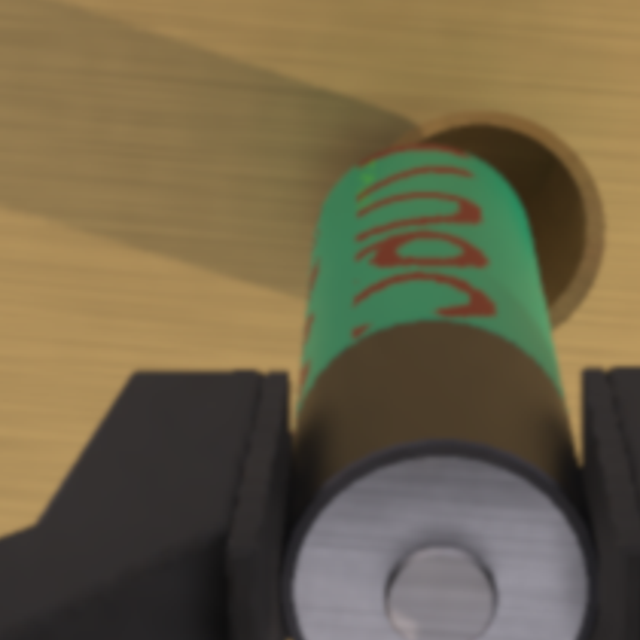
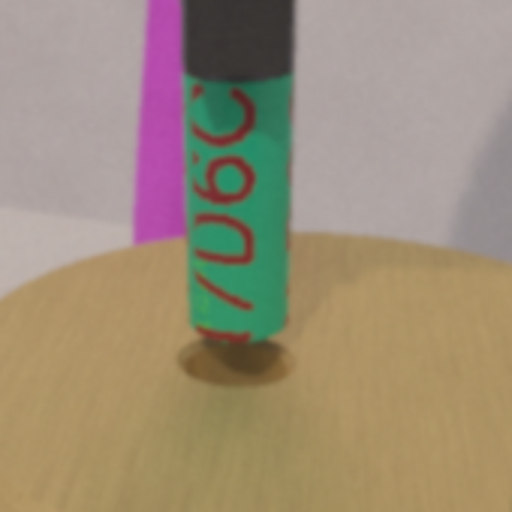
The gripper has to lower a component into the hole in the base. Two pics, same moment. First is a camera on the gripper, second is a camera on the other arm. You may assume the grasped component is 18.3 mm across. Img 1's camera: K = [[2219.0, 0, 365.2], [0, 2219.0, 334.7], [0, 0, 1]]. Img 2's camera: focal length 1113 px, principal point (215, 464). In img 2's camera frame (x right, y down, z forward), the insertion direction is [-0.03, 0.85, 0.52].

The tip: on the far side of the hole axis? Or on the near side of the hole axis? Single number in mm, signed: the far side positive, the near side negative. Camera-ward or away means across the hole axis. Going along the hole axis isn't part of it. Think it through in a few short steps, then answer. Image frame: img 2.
Img 2: tip at (238, 321), hole at (236, 359)
Img 1: tip at (421, 248), hole at (479, 234)
Let g be the gap along the axis, d the offset away from img 2's camera, and s the offset to the right in img 2
s ≈ 0.1 mm
In img 2 it looks 6.9 mm out along the axis: 0.9 g + 0.44 d = 6.9
In img 1 it looks -4.9 mm across the axis (right is positive): -0.99 d + 0.11 s = -4.9
Solving: g = 5.2 mm, d = 5.0 mm
Final answer: 5.0
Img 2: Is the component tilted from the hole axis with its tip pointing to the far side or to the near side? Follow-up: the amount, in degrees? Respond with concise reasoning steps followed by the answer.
If it were straight, the component would be seen about 66° from end-on
It's seen about 65° from end-on
Its rear end leans 66 - 65 = 1° to the near side, so its tip points to the far side
Final answer: 1 degree to the far side
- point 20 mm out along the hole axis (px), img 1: (484, 300)
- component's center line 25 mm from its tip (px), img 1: (427, 350)
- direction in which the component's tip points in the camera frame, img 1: [0.01, -0.33, 0.94]
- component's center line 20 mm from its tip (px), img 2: (238, 215)
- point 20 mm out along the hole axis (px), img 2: (240, 254)
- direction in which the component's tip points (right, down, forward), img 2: [0.01, 0.85, 0.53]
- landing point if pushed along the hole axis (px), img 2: (237, 348)
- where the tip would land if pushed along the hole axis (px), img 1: (421, 232)
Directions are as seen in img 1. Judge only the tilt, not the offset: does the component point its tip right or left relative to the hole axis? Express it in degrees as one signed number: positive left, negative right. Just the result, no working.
1
